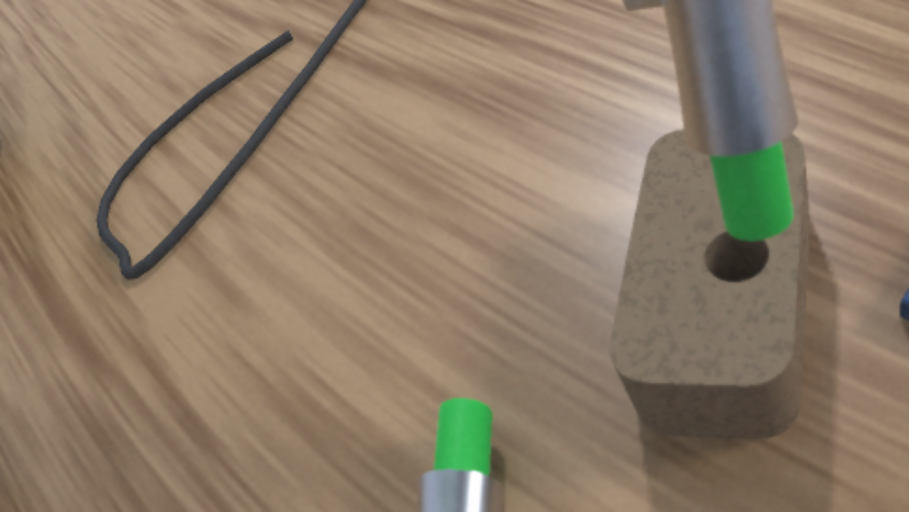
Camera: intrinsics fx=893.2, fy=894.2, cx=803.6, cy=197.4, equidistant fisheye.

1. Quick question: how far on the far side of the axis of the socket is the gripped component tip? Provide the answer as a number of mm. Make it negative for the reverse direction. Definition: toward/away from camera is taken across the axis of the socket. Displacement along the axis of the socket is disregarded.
-17
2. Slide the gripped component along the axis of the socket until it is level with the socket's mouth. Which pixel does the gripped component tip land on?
(773, 315)
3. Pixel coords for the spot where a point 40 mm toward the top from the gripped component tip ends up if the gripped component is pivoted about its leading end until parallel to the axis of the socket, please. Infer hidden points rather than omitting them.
(734, 54)
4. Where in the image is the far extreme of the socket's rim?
(732, 229)
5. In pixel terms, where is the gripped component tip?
(759, 221)
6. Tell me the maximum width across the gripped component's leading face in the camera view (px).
66 px
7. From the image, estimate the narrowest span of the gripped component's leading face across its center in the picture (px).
35 px
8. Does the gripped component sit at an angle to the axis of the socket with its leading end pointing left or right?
right
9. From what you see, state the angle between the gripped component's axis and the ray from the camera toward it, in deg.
58 deg
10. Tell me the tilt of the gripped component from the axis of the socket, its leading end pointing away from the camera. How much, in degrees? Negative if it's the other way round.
-20
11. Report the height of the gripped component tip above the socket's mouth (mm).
32 mm
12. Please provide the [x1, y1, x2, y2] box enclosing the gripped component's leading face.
[726, 203, 792, 240]
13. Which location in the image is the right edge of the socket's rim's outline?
(768, 249)
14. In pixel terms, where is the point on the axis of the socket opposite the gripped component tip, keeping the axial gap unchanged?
(717, 158)
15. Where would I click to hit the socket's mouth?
(736, 255)
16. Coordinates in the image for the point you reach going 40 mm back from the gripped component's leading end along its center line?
(719, 12)
